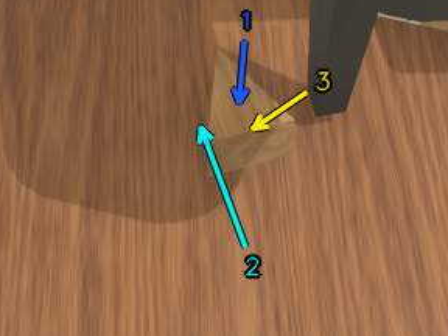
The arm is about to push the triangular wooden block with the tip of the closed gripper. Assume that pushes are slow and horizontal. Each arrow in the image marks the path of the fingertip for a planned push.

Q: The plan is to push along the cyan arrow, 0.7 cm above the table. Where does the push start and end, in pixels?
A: From [244, 245] to [201, 128]

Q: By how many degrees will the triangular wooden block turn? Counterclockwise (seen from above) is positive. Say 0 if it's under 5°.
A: -56
